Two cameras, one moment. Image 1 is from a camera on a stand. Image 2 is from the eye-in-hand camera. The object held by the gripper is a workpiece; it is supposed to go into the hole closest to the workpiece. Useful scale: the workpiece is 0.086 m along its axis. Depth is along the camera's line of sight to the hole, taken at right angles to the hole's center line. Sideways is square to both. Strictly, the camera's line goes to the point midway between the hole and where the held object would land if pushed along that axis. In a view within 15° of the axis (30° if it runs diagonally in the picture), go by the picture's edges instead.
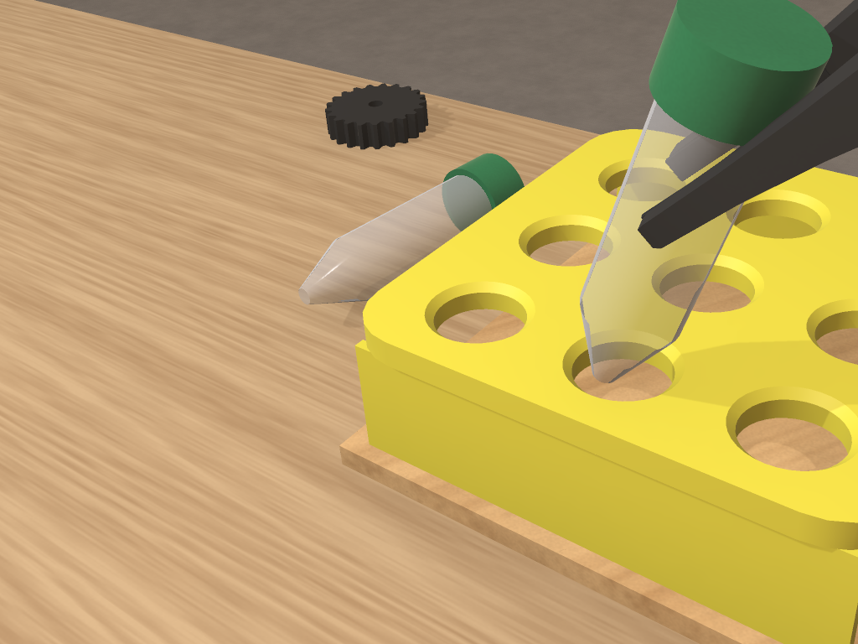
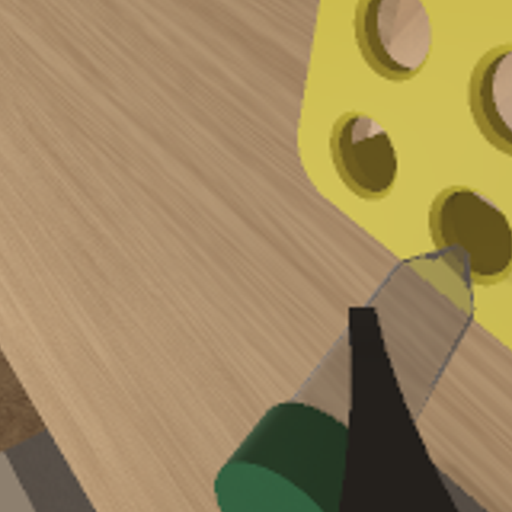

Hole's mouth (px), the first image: (623, 363)
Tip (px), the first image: (604, 373)
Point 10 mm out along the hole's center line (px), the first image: (623, 326)
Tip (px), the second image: (458, 254)
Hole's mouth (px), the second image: (470, 235)
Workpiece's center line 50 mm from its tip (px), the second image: (373, 382)
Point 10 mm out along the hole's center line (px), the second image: (444, 249)
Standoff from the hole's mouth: 1 mm
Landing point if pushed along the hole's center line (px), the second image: (460, 252)
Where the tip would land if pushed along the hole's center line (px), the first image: (604, 377)
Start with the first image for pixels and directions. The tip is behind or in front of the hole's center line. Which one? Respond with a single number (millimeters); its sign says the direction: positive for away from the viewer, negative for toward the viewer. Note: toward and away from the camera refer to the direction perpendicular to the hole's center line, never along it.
-5
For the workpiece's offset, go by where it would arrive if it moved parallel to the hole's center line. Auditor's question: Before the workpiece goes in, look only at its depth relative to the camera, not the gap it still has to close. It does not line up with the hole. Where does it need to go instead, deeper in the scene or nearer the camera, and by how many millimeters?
Deeper in the scene, 5 mm
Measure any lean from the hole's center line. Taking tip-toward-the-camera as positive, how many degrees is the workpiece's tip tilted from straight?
-10 degrees
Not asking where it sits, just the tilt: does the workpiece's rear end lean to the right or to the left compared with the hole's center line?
Right
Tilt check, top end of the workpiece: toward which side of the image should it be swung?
Left
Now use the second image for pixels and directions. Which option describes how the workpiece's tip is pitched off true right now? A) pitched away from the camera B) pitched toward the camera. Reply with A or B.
A
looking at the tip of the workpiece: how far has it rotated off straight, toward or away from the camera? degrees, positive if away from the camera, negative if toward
+10°
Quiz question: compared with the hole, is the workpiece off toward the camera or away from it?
Away from it
